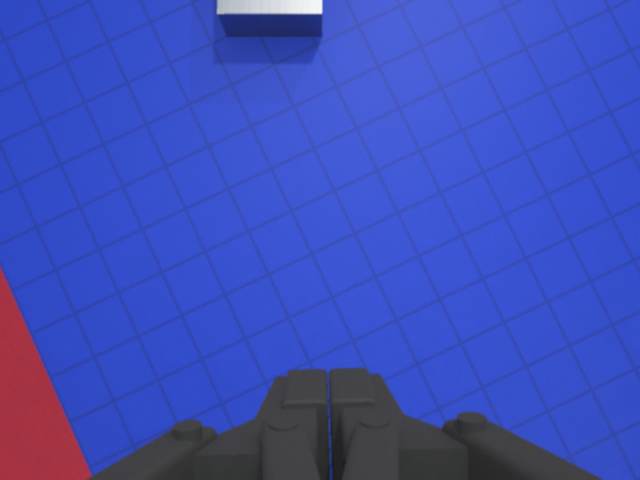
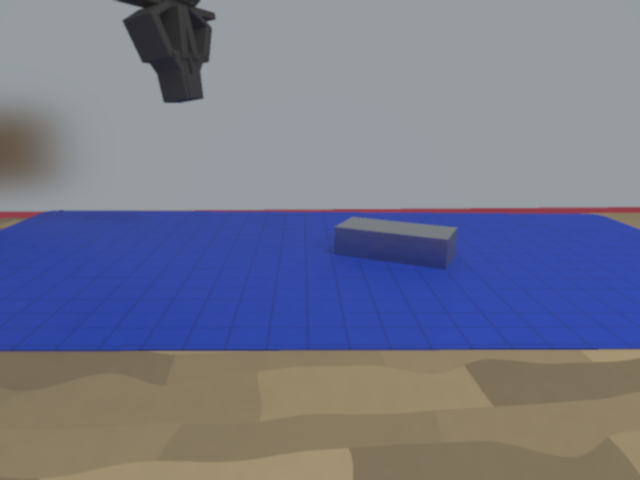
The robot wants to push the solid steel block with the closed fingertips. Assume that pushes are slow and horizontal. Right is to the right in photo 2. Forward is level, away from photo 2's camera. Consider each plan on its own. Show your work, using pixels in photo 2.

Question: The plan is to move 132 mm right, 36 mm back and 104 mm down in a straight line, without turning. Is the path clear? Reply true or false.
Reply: Path of the gripper's tip: (183, 100) to (344, 236)
Height above the table: 114 mm to 11 mm
After 155 mm, a finger hits the solid steel block at (338, 224).
Answer: false

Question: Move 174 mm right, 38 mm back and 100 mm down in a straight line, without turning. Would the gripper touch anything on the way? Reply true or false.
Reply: Path of the gripper's tip: (183, 100) to (396, 234)
Height above the table: 114 mm to 14 mm
After 183 mm, a finger hits the solid steel block at (358, 221).
Answer: true

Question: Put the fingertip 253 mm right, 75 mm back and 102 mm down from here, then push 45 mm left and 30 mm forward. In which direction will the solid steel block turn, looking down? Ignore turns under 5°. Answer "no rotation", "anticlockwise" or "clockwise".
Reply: Center of mass: (395, 241)
Path: (512, 250) to (441, 238)
Looking along the push, its line passes 25 mm right of the center of mass.
Pushing on the right turns it counterclockwise.
Answer: anticlockwise
